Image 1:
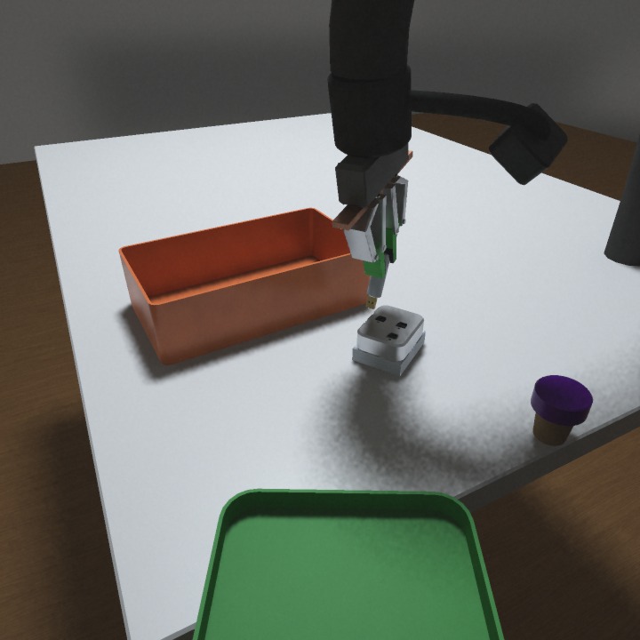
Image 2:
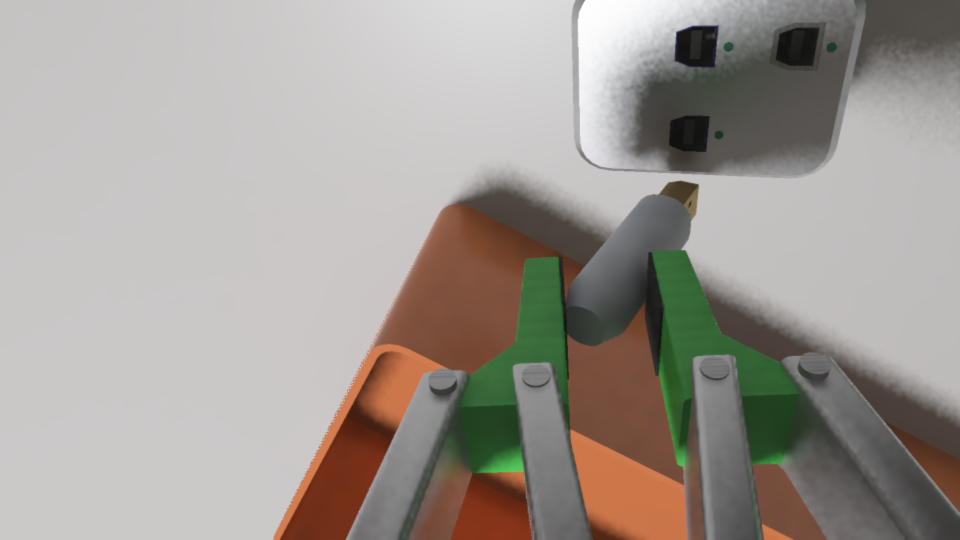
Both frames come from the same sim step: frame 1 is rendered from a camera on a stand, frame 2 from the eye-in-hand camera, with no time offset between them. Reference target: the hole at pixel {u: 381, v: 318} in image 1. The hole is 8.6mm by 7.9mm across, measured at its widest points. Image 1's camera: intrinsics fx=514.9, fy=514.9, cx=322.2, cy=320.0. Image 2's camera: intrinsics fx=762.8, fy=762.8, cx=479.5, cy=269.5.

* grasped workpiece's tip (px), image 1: (370, 307)
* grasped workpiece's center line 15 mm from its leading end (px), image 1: (374, 292)
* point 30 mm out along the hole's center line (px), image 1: (383, 291)
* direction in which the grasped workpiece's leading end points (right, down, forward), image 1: [-0.19, 0.93, 0.32]
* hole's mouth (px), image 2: (688, 133)
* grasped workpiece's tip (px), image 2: (682, 195)
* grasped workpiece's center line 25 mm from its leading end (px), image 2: (640, 250)
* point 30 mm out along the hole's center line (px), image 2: (683, 205)
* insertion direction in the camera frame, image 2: [0.24, -0.62, 0.75]
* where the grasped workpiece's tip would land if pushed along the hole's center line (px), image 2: (684, 175)
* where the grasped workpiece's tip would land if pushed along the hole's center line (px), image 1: (370, 315)
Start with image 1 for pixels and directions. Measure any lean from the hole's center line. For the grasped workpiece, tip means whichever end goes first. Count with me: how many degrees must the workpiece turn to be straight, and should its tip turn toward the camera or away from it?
16 degrees, away from the camera.
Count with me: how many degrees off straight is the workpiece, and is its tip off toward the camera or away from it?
16 degrees, toward the camera.
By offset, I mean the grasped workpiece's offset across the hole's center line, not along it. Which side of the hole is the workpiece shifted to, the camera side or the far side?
The far side, 4.8 mm.
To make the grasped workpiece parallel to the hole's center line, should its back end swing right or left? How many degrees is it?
left, 9°
